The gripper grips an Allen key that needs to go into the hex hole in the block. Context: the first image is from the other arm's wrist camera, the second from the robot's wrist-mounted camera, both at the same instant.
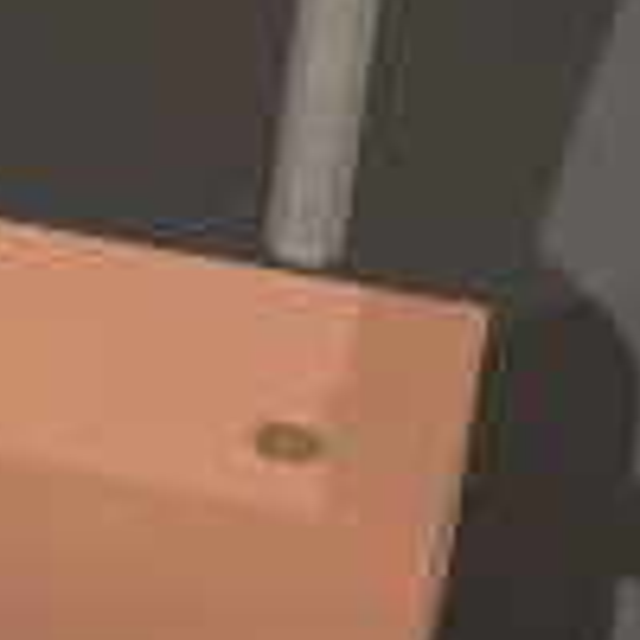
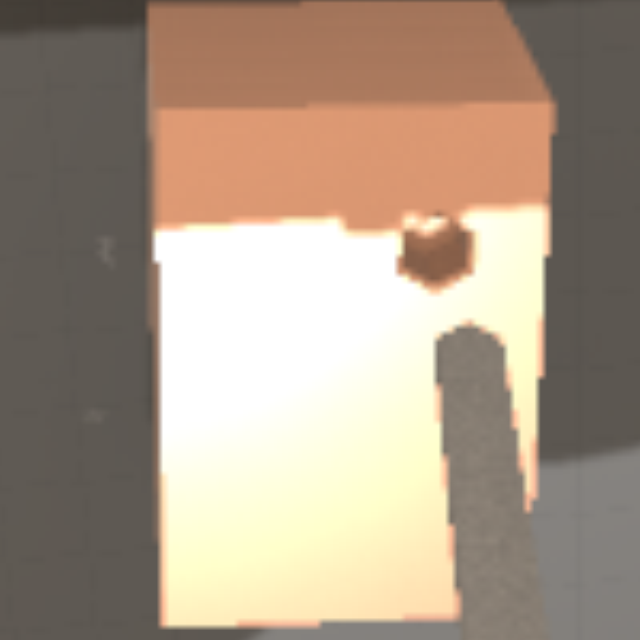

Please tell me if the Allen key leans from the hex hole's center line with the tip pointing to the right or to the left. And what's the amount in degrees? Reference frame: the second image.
Right, 4.9 degrees
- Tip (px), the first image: (303, 251)
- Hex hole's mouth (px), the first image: (289, 437)
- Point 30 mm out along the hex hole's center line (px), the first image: (326, 135)
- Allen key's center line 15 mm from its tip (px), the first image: (326, 86)
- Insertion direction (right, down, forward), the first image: [-0.10, 0.80, 0.59]
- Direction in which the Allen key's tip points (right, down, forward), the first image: [-0.12, 0.85, 0.52]
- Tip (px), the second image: (468, 353)
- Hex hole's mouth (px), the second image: (437, 253)
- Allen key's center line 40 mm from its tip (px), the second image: (500, 613)
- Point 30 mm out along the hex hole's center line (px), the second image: (489, 408)
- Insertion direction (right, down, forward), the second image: [-0.09, -0.40, 0.91]
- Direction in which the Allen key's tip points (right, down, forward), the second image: [0.00, -0.40, 0.92]
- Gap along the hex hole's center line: 1.87 cm
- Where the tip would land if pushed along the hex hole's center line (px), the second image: (437, 260)
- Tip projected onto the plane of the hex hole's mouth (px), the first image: (280, 436)
